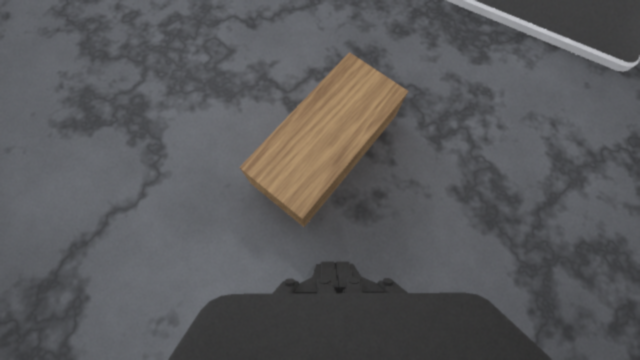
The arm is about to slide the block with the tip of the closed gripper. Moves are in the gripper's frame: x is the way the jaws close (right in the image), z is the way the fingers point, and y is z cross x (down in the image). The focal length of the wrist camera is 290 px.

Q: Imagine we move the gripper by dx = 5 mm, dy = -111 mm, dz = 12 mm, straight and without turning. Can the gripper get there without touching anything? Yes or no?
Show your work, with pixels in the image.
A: Path of the gripper's tip: (334, 281) to (346, 67)
Height above the table: 8 mm to 46 mm
After 30 mm, a finger hits the block at (309, 210).
Answer: No

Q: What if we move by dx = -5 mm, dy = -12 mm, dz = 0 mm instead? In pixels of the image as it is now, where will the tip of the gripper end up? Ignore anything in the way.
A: (325, 260)

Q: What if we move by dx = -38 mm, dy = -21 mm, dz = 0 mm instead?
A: (262, 243)
